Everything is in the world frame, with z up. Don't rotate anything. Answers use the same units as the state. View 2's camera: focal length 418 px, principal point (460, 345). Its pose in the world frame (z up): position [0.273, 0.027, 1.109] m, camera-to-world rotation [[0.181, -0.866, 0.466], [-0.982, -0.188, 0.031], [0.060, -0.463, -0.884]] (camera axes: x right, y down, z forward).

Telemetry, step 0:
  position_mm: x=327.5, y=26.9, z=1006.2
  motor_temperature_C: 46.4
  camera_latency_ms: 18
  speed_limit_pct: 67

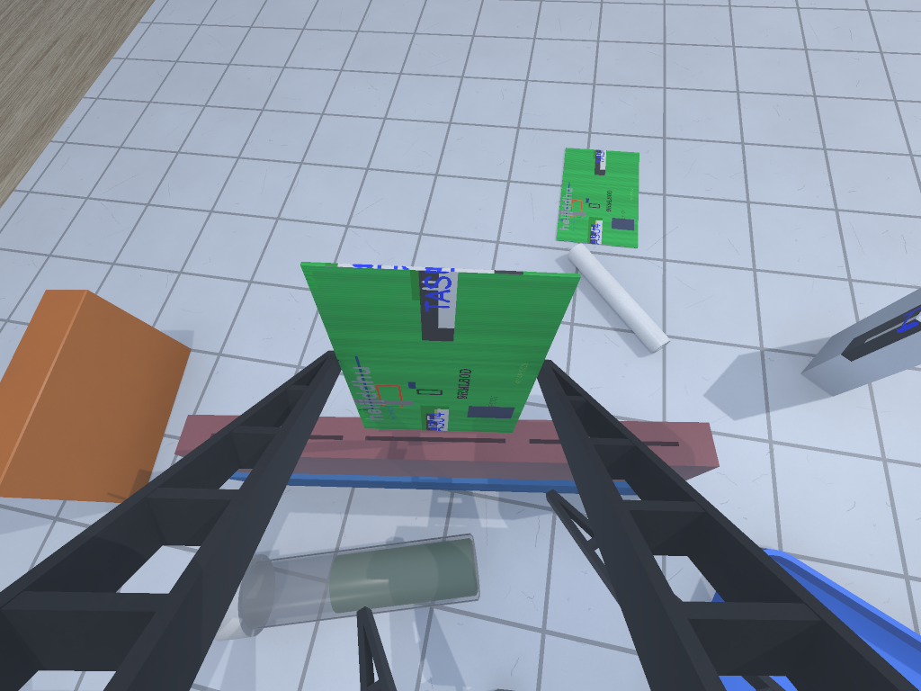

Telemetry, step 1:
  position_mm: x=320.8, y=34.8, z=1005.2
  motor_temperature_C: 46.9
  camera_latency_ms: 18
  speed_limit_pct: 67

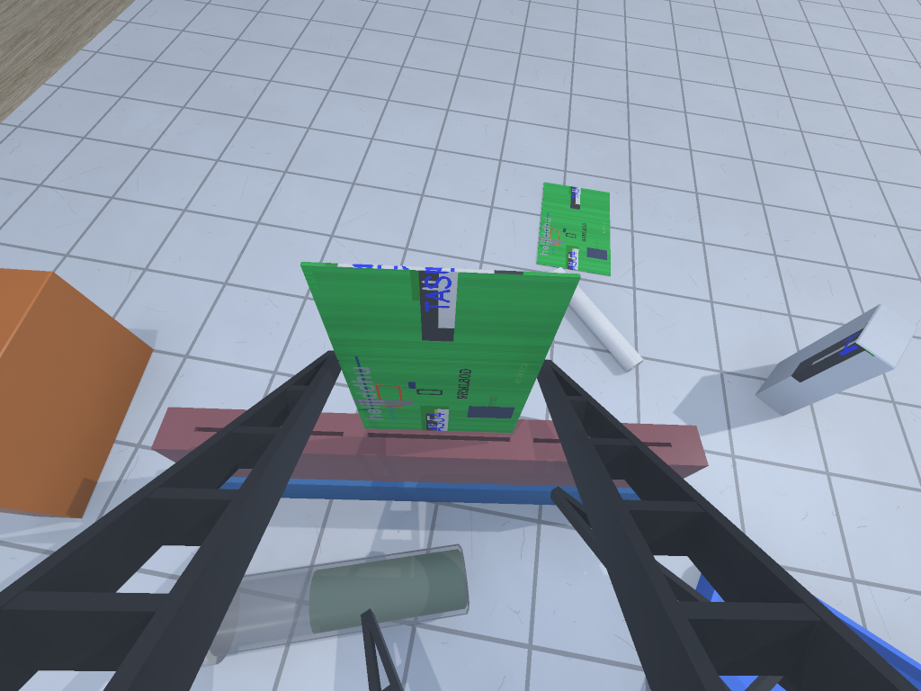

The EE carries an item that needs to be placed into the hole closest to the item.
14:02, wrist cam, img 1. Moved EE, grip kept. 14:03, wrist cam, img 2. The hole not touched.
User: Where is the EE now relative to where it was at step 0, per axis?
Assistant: x=-6.7, y=7.9, z=-1.0

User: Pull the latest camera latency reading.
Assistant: 18 ms

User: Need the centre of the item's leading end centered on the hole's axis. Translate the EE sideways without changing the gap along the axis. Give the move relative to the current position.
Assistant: x=0.1, y=-0.2, z=0.0
